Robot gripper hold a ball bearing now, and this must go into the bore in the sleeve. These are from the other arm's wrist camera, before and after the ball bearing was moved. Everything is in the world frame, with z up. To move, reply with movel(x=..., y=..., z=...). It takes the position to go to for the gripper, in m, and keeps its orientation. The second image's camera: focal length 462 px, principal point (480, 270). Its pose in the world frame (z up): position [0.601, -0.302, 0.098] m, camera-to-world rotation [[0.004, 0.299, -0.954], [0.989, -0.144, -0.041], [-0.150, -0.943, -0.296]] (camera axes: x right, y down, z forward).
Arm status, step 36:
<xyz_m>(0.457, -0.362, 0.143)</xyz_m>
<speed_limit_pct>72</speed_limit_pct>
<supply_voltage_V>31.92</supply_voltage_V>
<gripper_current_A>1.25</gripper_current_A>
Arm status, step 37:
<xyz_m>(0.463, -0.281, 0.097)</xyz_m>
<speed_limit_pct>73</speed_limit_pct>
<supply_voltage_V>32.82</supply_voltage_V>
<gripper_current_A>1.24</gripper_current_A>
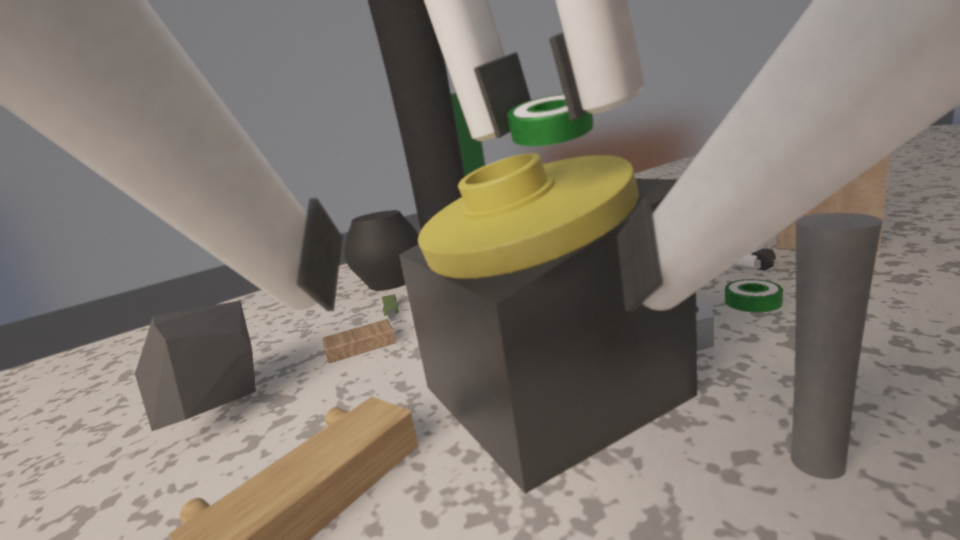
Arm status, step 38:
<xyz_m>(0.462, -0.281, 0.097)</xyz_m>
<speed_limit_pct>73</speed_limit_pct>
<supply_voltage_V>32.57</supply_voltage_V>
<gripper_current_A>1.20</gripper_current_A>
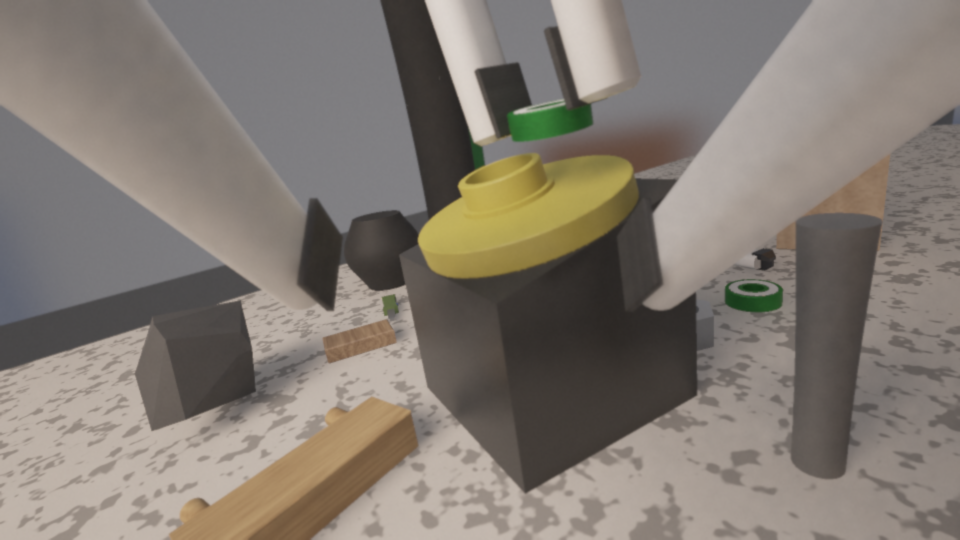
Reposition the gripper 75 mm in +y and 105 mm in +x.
movel(x=0.567, y=-0.206, z=0.097)
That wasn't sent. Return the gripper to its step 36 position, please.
movel(x=0.457, y=-0.362, z=0.143)
